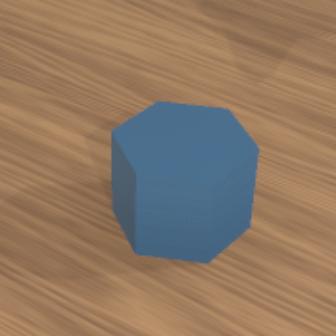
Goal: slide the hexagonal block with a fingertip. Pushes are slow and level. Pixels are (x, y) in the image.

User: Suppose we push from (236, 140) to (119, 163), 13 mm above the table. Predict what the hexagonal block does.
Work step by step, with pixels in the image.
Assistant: In the image, it goes mostly left.
The center of mass is at (182, 180). Projected to the push's height, it's at (181, 195).
The push's line passes above the center of mass.
Pushing left, above the center of mass, turns it counterclockwise.
Answer: It slides, and turns counterclockwise by about 40° (seen from above).
